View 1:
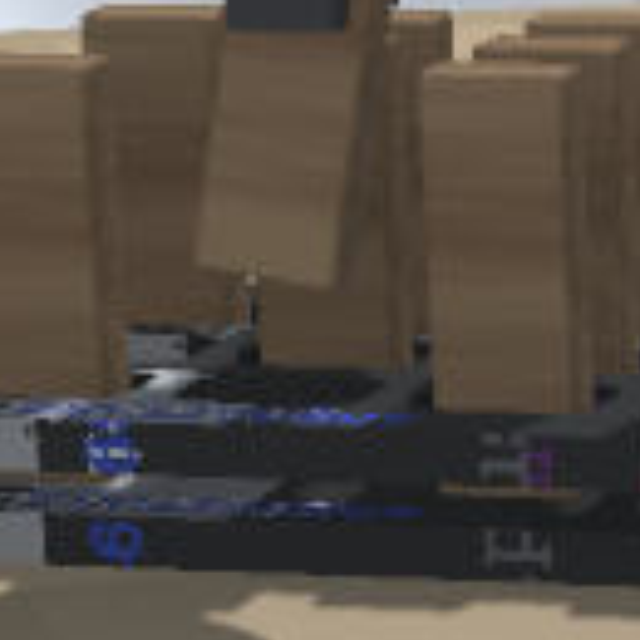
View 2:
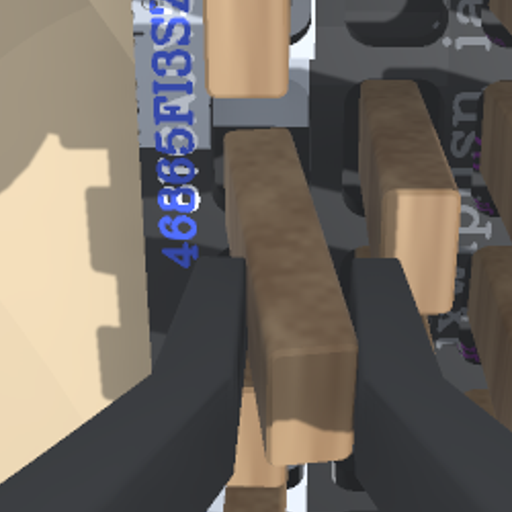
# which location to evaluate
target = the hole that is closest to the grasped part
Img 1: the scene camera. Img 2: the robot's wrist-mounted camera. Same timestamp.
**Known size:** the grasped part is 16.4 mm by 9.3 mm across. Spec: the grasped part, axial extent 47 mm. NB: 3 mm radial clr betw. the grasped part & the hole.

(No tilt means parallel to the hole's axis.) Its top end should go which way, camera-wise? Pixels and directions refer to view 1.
Toward the camera.

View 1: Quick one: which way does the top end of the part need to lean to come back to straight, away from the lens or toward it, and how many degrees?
Toward the lens, 5.9°

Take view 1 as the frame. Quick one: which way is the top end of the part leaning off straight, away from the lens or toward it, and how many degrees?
Away from the lens, 5.9°

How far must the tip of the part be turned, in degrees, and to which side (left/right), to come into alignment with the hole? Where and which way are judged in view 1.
11.2 degrees, right

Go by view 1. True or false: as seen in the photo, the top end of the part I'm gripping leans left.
False
